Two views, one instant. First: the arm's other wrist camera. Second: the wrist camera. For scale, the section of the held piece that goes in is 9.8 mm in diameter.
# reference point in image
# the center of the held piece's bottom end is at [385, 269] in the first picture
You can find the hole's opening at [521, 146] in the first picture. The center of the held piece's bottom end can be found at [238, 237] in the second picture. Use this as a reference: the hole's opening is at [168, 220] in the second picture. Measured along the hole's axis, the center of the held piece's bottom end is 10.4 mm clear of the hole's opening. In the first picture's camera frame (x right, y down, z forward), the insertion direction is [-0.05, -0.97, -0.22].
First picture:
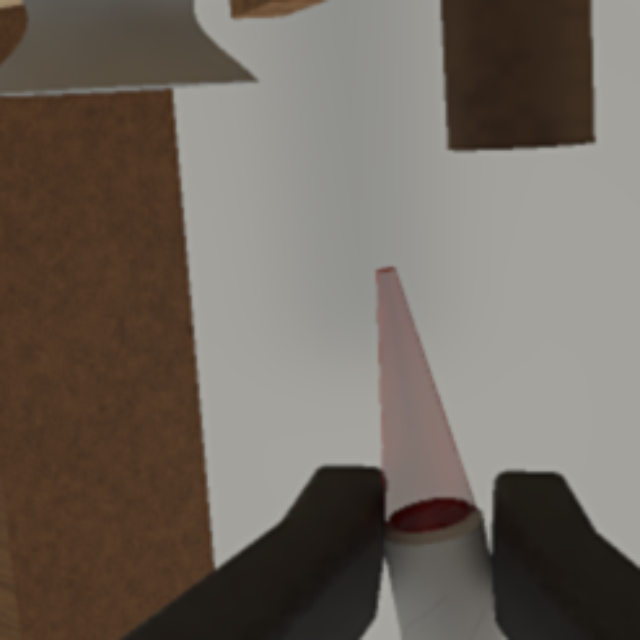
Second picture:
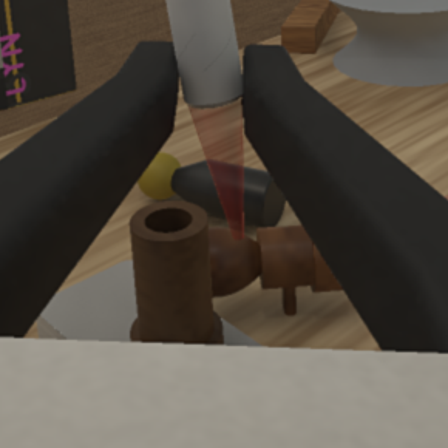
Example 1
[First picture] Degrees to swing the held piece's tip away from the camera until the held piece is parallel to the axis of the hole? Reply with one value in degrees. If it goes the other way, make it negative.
6

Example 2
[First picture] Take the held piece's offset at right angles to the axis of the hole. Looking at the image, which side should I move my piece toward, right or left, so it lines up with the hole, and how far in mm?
Right, 14.9 mm

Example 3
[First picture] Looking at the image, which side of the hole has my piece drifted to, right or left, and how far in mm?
Left, 14.9 mm

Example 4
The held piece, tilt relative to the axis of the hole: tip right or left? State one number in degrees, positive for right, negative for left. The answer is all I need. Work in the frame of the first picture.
-7

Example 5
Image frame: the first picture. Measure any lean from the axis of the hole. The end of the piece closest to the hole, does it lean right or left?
It leans left.

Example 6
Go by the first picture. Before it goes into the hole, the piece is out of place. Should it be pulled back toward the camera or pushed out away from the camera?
Pushed out
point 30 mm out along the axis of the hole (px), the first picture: [530, 403]
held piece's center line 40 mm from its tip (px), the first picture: [451, 629]
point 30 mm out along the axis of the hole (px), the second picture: [159, 89]
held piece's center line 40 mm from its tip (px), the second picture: [202, 26]
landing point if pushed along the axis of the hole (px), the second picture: [240, 287]
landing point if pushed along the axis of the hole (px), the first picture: [379, 163]
